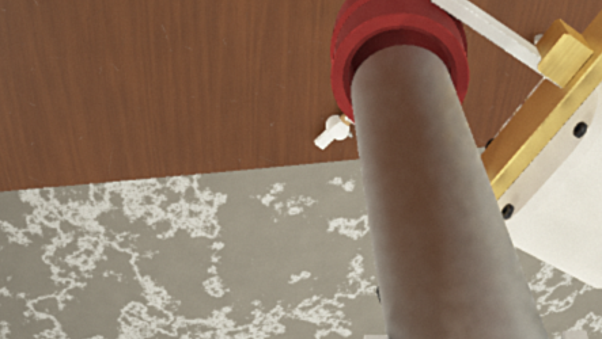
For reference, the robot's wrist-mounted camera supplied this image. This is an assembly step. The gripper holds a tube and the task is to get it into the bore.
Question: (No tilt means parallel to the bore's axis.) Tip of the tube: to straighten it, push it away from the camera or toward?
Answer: Away

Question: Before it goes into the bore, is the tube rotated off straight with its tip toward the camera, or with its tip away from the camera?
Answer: It's rotated with its tip toward the camera.

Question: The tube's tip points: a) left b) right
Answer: a
